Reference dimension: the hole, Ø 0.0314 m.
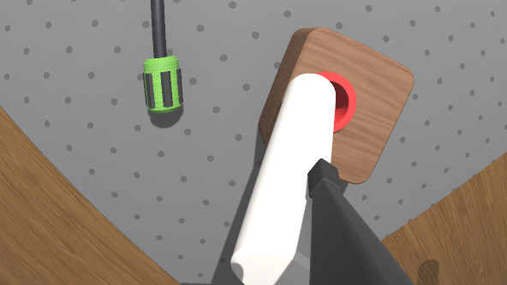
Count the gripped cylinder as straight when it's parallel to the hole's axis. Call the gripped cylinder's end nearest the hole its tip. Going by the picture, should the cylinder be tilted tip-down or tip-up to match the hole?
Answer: tip-down
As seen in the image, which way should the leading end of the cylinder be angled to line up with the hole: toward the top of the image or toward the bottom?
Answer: bottom
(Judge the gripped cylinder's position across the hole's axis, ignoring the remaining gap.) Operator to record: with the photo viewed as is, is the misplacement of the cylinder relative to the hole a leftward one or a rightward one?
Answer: Leftward
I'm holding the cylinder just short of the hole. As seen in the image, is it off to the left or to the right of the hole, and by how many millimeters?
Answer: To the left, 14.1 mm
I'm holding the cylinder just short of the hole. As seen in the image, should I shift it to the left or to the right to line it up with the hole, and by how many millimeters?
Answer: To the right, 14.1 mm
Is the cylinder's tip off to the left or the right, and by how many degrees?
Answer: The right, 18°
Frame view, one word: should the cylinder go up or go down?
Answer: down
